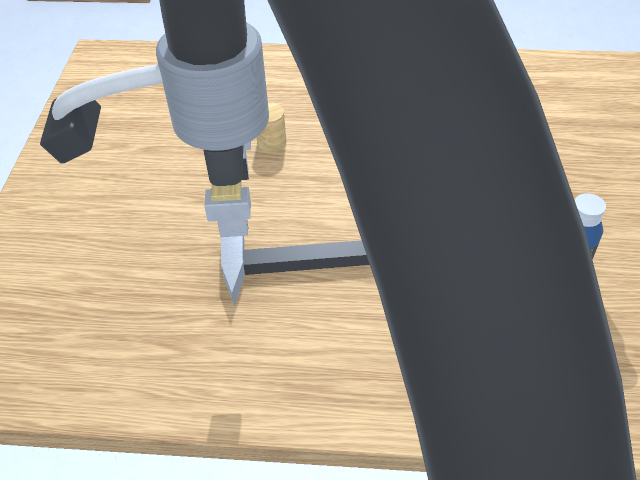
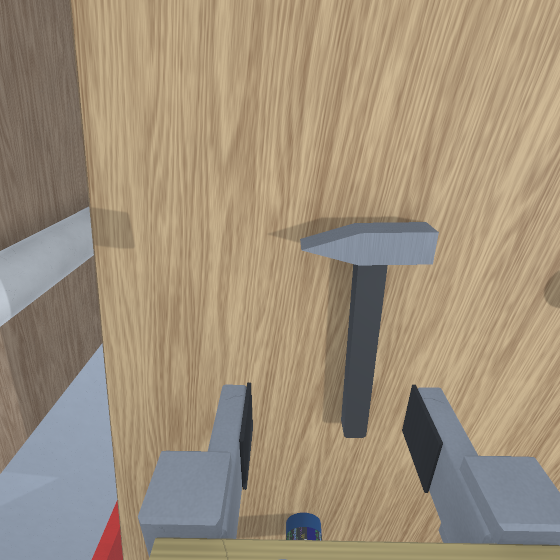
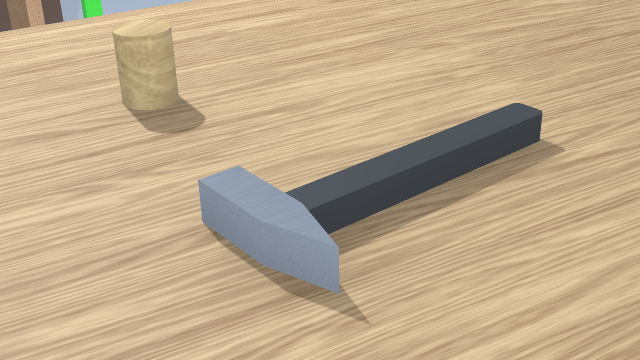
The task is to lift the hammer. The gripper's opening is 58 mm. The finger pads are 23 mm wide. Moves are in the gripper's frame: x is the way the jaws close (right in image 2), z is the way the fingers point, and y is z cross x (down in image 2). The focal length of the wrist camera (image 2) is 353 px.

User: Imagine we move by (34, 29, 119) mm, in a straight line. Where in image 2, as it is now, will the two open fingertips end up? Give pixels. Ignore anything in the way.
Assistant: (315, 310) and (396, 311)

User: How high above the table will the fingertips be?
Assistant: 22 mm

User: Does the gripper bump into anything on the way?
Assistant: No

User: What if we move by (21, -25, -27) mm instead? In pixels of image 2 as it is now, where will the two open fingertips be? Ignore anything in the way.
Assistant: (318, 413) and (528, 416)

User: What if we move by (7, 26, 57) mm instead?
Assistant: (275, 363) and (380, 364)

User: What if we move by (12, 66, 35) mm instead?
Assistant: (283, 448) and (389, 449)

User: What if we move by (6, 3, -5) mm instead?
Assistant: (266, 421) and (424, 423)

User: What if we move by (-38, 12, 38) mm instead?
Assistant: (181, 363) and (299, 365)

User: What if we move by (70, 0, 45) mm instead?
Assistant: (402, 338) and (521, 339)

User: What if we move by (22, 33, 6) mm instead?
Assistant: (305, 452) and (440, 454)

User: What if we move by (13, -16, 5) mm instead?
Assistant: (286, 363) and (443, 365)
